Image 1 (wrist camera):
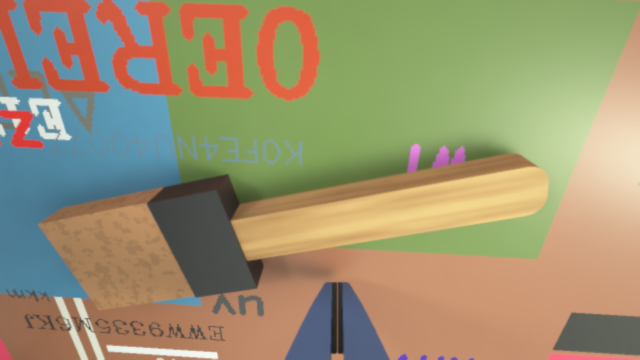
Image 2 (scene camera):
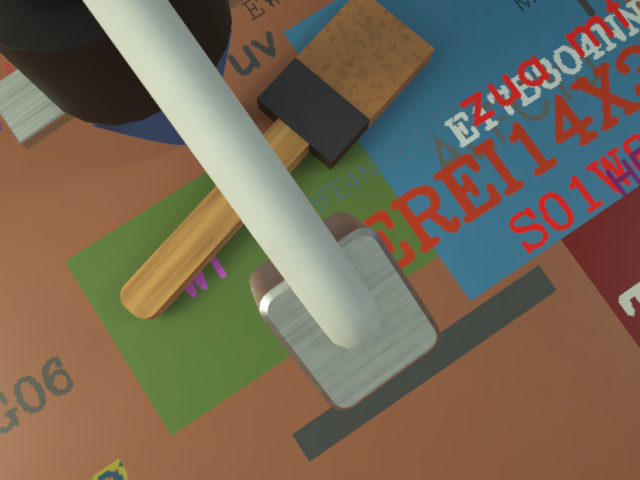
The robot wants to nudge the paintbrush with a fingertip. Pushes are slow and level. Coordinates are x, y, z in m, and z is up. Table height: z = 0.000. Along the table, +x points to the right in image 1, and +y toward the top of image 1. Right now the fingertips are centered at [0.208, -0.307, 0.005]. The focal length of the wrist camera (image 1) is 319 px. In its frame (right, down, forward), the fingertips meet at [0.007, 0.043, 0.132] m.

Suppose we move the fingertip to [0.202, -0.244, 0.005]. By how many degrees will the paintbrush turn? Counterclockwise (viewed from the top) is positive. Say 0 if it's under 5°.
27

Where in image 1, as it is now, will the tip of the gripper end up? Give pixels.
[322, 139]

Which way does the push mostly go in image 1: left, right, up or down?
up

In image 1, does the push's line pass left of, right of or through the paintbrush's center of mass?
Right of it
